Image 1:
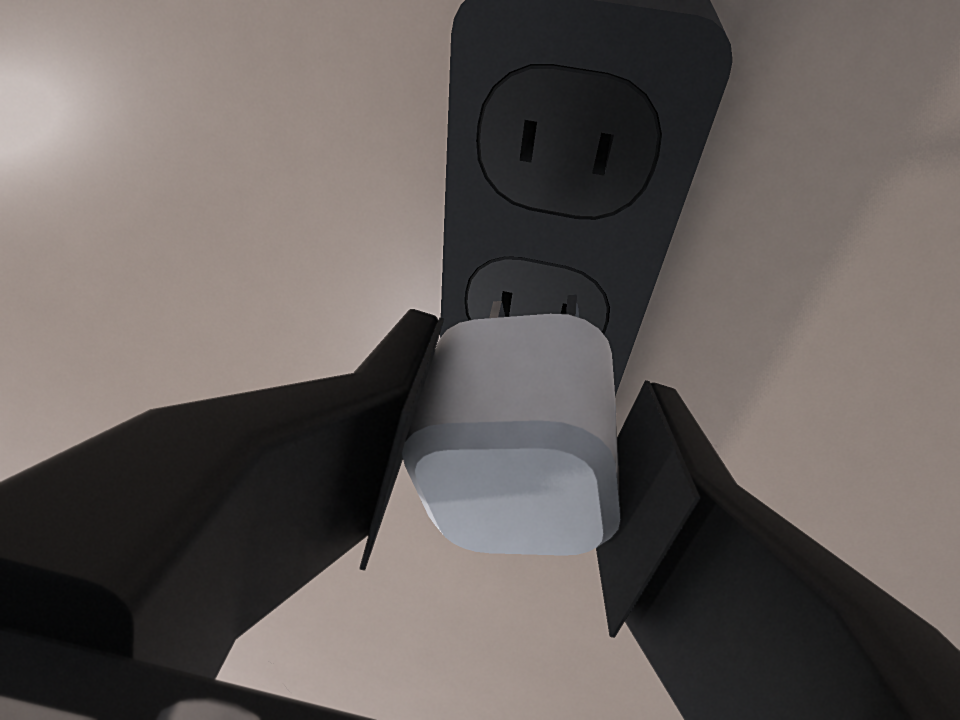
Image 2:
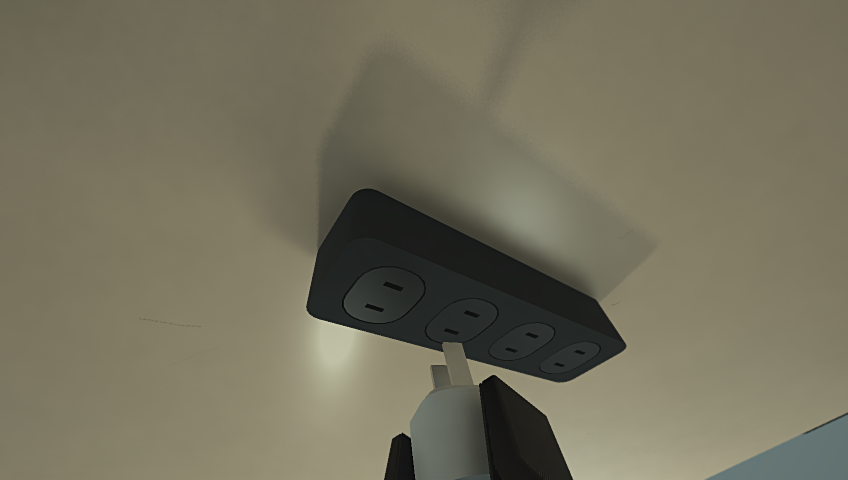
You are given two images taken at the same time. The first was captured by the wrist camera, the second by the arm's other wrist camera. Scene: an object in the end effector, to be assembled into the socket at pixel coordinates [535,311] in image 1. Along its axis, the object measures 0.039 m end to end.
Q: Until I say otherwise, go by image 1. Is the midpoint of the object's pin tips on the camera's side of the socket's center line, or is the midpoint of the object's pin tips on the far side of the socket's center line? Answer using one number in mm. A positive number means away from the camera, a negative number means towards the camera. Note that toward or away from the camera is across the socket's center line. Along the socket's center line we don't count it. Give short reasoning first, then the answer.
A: Image 1: tip at (536, 311), socket at (535, 311)
Image 2: tip at (444, 354), socket at (461, 323)
Let g be the gap along the axis, d the offset away from image 1's camera, and s the offset to the right in image 1
s ≈ 0.4 mm
In image 1 it looks 0.0 mm out along the axis: 0.6 g + 0.8 d = 0.0
In image 2 it looks 8.6 mm out along the axis: 0.84 g + 0.42 d - 0.35 s = 8.6
Solving: g = 16.6 mm, d = -12.5 mm
Answer: -12.5
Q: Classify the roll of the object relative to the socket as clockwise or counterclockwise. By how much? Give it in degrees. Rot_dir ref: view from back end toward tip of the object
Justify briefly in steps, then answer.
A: Across its tip, its midline runs from (496, 314) to (578, 308)
Matched to the socket, that would run from (496, 305) to (577, 318)
So it's rolled about 17° counterclockwise
Answer: counterclockwise, 17 deg
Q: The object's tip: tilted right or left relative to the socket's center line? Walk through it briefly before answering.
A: Tip at (536, 311)
30 mm back along its center line: (519, 447)
If it were straight, that would be at (502, 444)
The difference has a component of 17.0 px right
At about 7.59 px/mm, that's 17.0 / 7.59 = 2.2 mm
Its back end leans asin(2.2 / 30) = 4° that way, so its tip points left
Answer: left
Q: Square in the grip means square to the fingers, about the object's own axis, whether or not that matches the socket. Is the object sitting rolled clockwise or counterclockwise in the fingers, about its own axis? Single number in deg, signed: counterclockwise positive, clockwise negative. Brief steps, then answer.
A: Across its tip, its midline runs from (496, 314) to (578, 308)
Square in the fingers, that would run from (497, 299) to (575, 323)
So it's rolled about 27° counterclockwise
Answer: 27
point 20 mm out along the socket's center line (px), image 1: (518, 374)
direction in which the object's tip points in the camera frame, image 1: [0.15, -0.66, 0.74]
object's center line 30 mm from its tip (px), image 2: (469, 459)
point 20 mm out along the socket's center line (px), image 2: (473, 372)
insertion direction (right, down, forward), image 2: [-0.12, -0.65, 0.75]
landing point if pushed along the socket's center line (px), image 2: (437, 313)
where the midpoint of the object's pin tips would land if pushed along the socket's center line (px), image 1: (550, 261)
